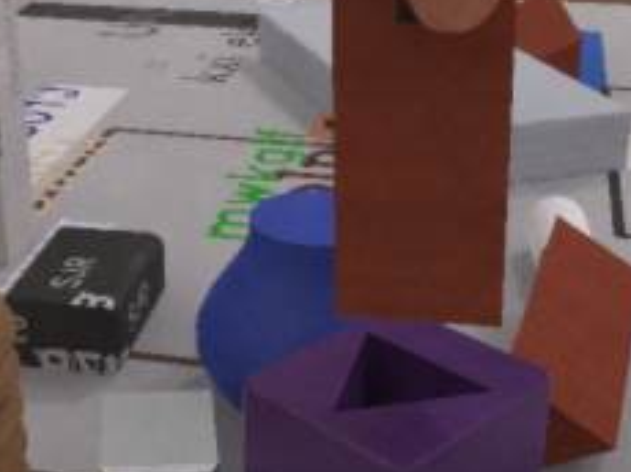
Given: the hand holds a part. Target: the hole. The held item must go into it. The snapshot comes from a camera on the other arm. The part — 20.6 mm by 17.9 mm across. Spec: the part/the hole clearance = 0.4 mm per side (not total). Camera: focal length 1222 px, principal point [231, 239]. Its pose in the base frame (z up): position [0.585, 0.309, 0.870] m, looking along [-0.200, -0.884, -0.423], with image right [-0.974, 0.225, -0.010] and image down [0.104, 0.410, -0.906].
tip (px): [422, 301]
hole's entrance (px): [397, 376]
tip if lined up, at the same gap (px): [402, 299]
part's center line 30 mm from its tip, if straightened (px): [436, 77]
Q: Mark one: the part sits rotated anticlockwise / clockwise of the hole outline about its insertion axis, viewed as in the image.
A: clockwise
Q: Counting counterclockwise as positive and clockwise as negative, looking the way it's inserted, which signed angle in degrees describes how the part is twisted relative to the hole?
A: -27°
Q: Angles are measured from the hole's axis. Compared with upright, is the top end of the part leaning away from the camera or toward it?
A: away
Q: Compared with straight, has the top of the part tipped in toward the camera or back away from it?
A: It has tipped 2 degrees back away from the camera.
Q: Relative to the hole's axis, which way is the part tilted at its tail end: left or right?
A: left
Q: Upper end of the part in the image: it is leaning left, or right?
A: left
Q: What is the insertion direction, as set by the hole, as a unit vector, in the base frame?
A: [0.00, 0.00, -1.00]
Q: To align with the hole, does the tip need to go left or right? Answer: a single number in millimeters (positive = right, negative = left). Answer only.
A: -2.6
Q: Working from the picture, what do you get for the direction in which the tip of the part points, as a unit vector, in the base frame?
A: [-0.02, 0.05, -1.00]
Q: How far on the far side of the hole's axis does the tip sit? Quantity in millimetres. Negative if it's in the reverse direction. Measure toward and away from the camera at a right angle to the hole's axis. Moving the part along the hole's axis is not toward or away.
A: -0.1
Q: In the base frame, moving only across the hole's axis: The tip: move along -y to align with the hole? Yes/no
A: yes
